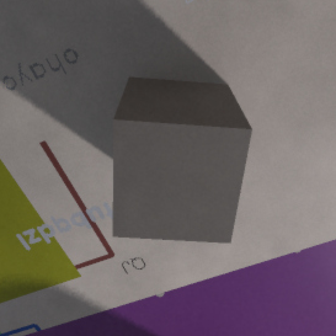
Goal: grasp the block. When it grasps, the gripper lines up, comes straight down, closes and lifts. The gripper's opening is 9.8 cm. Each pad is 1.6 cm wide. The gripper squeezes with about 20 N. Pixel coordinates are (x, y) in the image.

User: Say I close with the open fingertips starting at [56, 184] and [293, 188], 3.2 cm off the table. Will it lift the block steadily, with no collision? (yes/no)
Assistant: yes
